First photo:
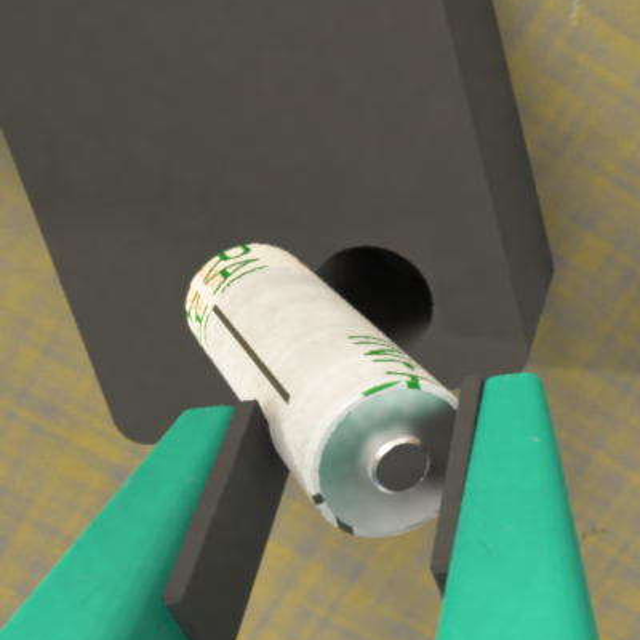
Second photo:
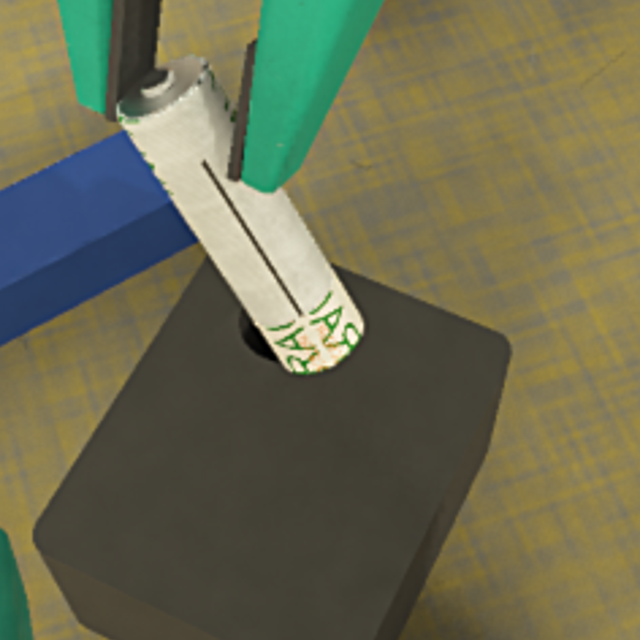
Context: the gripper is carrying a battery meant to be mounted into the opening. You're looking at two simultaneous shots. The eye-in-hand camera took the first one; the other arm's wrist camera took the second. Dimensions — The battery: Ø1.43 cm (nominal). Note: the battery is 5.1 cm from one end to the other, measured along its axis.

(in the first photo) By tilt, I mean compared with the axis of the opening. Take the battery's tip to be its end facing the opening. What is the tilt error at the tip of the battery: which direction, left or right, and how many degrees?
Left, 32°

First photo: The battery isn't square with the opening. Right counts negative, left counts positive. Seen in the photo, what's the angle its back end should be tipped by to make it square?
32°
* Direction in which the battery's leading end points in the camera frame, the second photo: [0.42, 0.67, 0.61]
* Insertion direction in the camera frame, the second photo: [-0.01, 0.47, 0.88]

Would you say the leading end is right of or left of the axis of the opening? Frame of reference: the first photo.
Left

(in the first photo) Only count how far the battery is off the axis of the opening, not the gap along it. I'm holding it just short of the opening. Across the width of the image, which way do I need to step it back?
To the right.
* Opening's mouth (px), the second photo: (285, 321)
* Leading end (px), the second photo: (323, 342)
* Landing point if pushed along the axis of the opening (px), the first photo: (279, 274)
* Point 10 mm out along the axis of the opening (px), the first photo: (350, 331)
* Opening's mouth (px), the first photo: (371, 303)
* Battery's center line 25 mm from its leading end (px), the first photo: (311, 368)

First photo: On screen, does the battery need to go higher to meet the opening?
No

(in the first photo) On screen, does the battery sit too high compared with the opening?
Yes
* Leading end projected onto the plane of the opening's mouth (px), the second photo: (323, 373)
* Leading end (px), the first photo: (251, 301)
